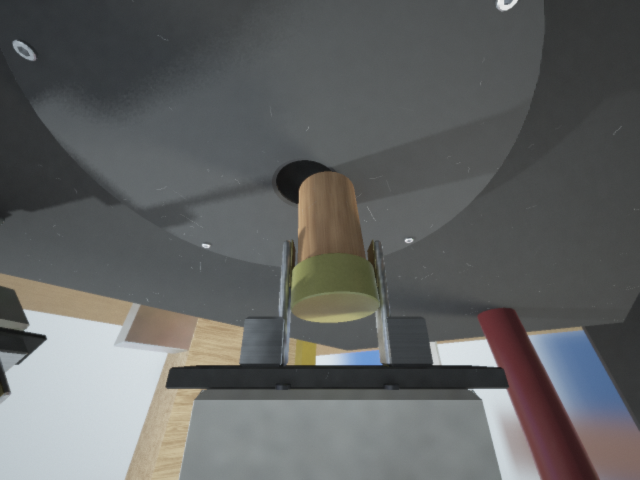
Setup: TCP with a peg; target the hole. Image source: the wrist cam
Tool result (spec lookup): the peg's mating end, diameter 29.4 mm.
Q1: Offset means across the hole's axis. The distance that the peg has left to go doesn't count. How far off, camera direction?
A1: 3.1 mm too far from the camera.

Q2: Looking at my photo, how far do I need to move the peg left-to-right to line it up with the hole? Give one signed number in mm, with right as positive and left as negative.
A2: -10.6 mm

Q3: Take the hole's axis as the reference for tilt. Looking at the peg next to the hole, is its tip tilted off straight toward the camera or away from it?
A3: Its tip is tilted off away from the camera.

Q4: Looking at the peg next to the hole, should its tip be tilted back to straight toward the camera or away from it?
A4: Its tip should be tilted back toward the camera.

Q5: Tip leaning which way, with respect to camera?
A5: Away from the camera.

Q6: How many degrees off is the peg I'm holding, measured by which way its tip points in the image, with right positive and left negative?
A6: -3.4°
